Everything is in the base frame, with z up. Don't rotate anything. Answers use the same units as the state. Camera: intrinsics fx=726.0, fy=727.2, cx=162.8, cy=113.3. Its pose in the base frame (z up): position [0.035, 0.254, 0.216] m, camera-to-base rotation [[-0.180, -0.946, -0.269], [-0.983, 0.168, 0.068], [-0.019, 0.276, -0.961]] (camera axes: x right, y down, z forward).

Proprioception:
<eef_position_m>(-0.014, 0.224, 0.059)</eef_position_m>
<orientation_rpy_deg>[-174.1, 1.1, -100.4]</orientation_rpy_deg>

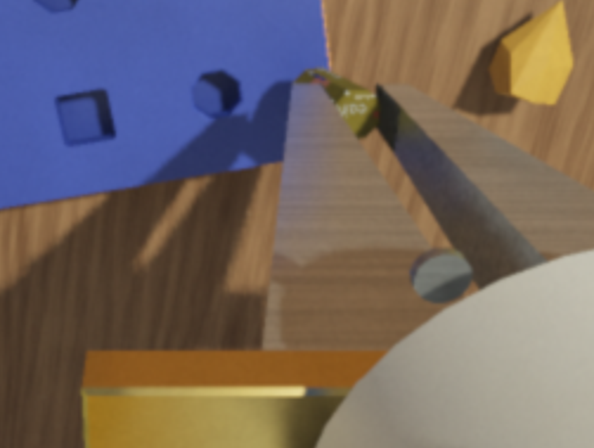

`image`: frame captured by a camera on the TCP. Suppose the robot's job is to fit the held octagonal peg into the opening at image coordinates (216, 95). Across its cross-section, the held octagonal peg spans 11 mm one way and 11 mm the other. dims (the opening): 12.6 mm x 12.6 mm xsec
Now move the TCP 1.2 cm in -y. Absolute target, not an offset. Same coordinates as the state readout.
(-0.014, 0.212, 0.059)
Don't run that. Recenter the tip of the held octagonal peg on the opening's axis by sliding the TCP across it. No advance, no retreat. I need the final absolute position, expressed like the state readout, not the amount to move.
(-0.015, 0.248, 0.059)
